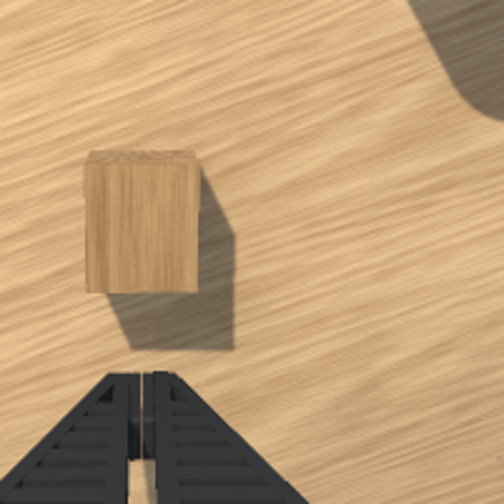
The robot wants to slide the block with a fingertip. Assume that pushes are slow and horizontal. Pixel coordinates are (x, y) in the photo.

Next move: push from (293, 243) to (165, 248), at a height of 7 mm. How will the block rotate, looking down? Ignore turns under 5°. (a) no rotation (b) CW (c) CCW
b
